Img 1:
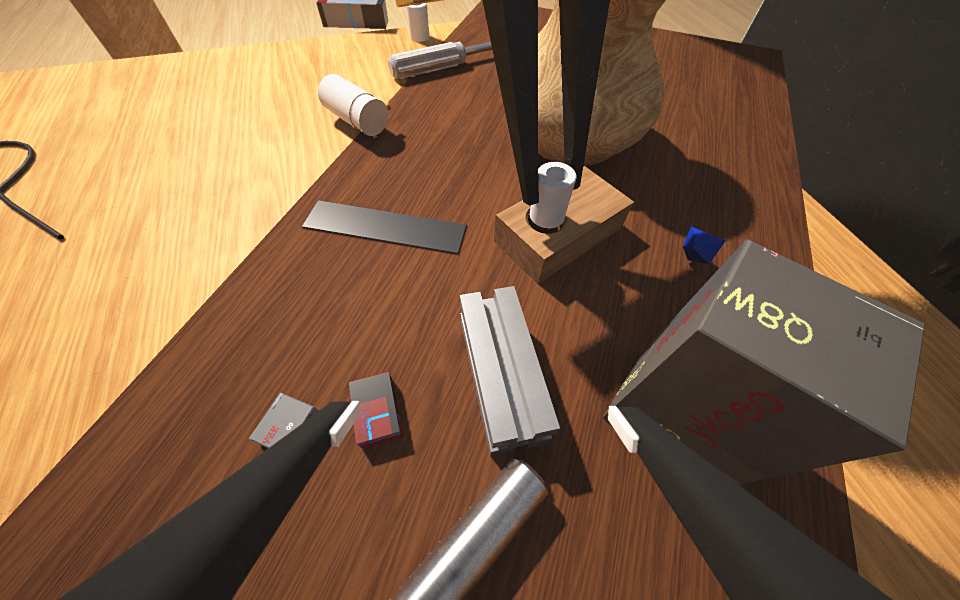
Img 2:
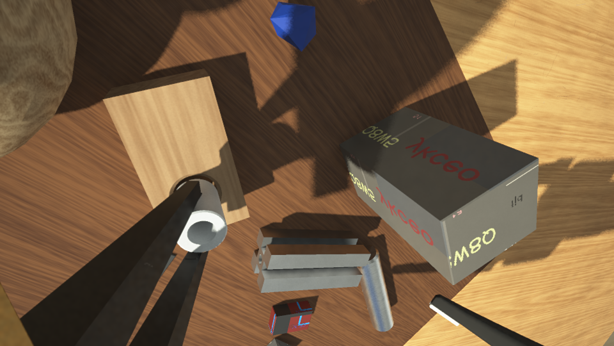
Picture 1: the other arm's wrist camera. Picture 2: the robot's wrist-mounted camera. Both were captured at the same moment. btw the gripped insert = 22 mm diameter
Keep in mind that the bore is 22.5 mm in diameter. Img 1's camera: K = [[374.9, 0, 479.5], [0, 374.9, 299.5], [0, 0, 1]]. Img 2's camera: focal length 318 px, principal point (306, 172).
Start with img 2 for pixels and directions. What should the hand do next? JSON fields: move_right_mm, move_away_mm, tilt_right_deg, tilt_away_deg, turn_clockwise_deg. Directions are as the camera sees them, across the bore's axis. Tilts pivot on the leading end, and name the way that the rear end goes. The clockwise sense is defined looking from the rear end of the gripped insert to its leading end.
{"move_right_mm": 0.0, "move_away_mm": 0.2, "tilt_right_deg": 0, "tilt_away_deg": 0, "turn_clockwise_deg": 0}
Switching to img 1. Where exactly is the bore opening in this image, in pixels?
(546, 218)
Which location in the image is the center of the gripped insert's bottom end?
(547, 215)
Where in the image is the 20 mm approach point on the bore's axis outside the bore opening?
(552, 193)
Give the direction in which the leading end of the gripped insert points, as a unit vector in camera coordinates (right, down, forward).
[-0.02, 0.54, 0.84]
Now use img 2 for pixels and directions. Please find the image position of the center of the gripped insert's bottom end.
(196, 198)
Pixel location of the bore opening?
(196, 196)
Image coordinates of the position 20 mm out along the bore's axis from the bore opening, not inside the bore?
(199, 215)
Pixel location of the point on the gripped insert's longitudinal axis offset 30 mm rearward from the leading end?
(201, 230)
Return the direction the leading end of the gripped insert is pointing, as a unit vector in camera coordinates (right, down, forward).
[-0.36, -0.41, 0.84]
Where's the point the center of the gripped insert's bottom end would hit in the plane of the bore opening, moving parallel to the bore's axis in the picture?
(196, 195)
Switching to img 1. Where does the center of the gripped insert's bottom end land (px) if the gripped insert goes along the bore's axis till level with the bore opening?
(546, 218)
